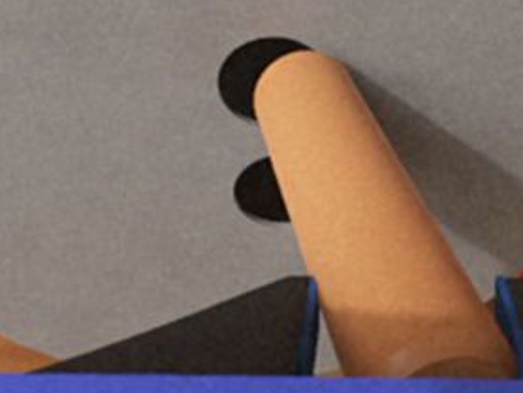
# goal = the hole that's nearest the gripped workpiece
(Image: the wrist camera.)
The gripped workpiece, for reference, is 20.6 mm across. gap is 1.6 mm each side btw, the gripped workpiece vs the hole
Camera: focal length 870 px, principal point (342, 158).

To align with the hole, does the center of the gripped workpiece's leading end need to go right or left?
left

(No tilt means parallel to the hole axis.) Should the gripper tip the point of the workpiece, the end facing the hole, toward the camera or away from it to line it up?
Toward the camera

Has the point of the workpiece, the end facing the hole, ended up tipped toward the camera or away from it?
Away from it
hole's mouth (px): (274, 84)
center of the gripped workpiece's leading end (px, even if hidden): (302, 94)
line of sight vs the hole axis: 36°

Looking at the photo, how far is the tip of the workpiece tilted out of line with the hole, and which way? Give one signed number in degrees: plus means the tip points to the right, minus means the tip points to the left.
-9°

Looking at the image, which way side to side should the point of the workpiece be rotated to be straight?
Right
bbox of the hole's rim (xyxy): [217, 36, 330, 127]
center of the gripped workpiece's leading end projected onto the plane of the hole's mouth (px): (301, 83)
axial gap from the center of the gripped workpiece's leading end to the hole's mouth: 4 mm
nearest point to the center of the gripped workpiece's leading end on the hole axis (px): (274, 95)
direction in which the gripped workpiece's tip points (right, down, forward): [-0.23, -0.47, 0.85]
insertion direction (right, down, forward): [-0.07, -0.66, 0.75]
